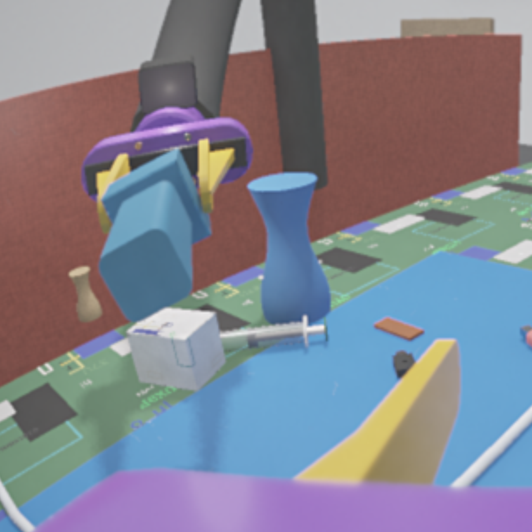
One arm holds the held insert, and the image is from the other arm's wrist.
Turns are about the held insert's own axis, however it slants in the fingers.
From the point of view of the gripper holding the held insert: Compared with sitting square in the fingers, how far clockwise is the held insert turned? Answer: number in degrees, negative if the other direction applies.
17

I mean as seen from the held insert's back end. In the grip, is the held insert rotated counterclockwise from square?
No
